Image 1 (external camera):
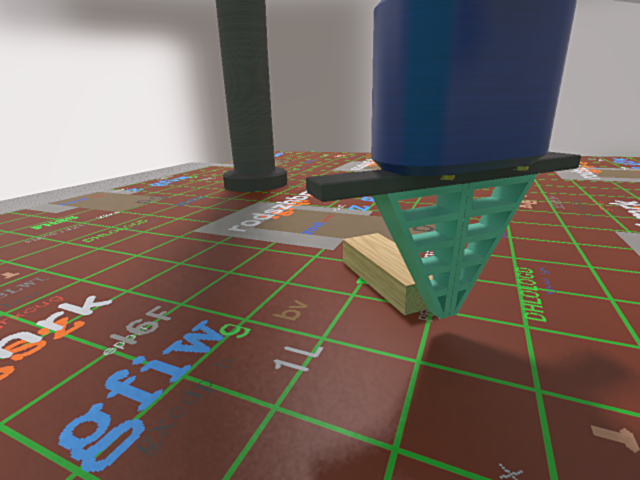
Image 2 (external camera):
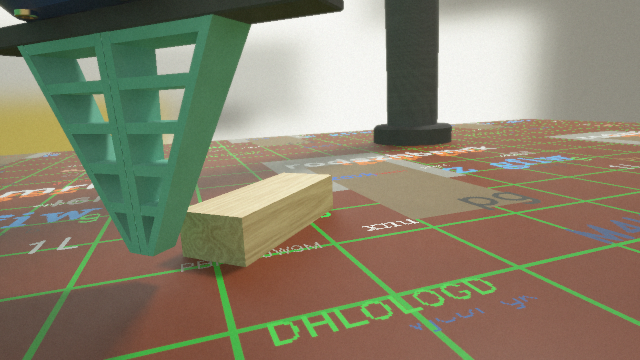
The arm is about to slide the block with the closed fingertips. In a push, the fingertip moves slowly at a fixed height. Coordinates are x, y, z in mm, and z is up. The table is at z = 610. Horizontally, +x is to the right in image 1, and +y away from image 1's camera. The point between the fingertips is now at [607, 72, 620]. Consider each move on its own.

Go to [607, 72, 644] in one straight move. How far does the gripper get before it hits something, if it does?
All the way

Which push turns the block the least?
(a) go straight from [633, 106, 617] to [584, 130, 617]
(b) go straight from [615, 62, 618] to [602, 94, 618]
(b)

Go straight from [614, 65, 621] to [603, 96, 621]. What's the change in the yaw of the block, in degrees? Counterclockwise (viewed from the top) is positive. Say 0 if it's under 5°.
0

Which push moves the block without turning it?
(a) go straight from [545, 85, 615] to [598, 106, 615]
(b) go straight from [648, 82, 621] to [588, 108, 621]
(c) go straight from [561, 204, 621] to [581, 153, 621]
(c)

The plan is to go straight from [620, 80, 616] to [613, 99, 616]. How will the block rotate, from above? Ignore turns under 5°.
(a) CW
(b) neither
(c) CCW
b

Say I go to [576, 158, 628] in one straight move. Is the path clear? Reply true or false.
false

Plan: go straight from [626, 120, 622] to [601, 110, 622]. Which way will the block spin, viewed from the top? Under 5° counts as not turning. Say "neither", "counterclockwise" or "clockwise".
clockwise

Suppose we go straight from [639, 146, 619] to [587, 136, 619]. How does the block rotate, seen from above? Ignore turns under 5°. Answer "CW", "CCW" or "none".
CCW

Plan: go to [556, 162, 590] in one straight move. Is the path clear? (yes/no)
no

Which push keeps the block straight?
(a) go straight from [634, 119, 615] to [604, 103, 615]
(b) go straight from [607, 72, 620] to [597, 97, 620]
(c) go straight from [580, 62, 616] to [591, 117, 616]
(b)

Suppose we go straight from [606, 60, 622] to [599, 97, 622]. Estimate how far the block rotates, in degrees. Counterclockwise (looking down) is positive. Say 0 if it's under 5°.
0

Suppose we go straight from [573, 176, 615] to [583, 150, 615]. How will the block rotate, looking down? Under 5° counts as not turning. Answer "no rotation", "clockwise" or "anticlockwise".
no rotation

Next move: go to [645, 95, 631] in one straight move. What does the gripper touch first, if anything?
Nothing

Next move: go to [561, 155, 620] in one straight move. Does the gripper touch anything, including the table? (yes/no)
yes

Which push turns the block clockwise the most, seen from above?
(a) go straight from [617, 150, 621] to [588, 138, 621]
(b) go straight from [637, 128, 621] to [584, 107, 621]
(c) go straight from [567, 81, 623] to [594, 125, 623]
(b)
